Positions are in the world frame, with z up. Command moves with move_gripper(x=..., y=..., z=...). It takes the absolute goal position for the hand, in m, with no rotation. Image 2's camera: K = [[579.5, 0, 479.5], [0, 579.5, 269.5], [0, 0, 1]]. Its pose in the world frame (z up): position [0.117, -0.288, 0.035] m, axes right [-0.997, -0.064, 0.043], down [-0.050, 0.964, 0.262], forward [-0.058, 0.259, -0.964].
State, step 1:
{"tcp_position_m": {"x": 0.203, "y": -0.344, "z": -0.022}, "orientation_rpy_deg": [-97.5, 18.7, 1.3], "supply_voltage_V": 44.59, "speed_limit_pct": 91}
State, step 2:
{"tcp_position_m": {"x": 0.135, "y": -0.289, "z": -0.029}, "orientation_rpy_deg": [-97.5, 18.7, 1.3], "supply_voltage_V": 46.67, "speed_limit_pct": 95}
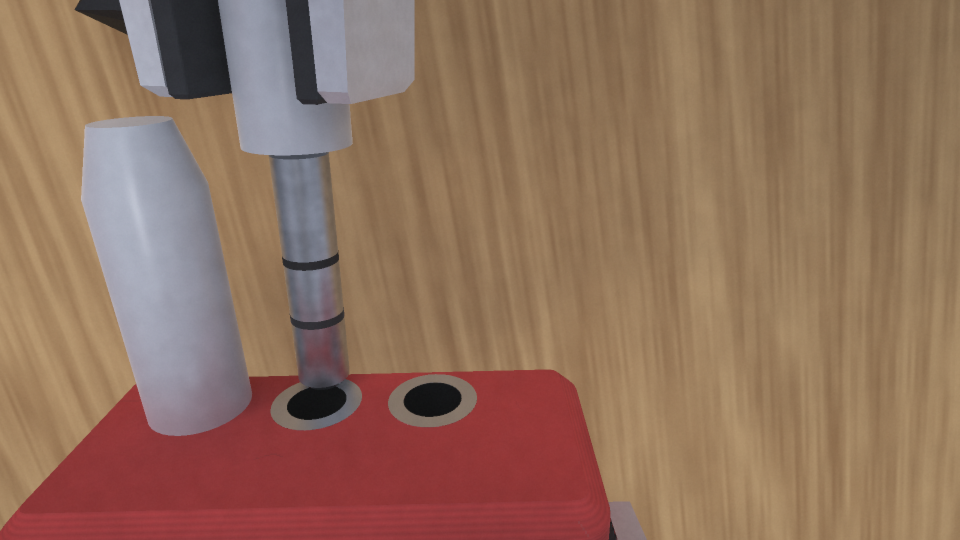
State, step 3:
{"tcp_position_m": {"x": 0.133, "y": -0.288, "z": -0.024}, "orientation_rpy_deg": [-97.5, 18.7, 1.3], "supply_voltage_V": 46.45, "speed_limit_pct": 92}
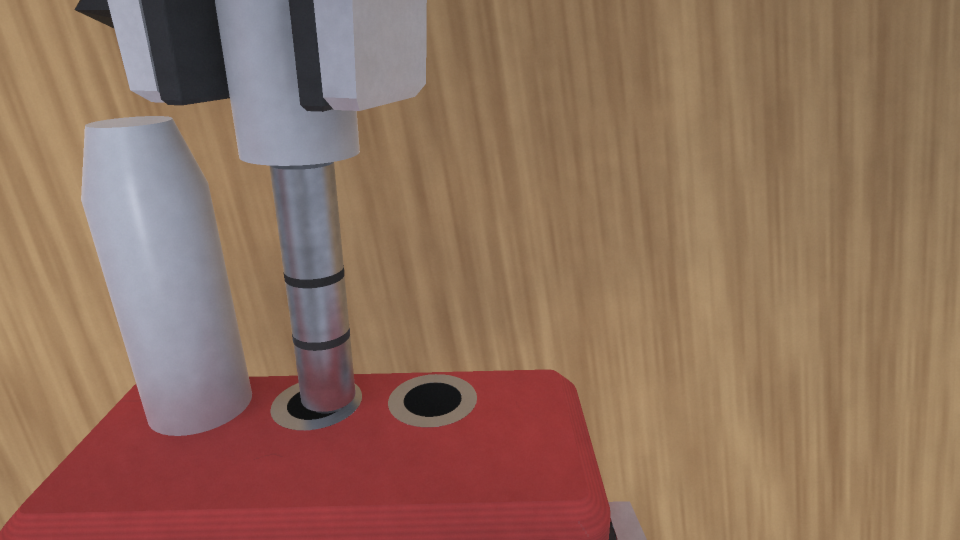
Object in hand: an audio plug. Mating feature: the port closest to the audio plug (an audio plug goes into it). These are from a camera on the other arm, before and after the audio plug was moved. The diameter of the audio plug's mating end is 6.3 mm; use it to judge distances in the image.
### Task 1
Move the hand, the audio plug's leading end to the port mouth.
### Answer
move_gripper(x=0.135, y=-0.288, z=-0.025)
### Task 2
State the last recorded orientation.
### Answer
[-97.5, 18.7, 1.3]
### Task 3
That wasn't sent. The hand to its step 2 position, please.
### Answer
move_gripper(x=0.135, y=-0.289, z=-0.029)
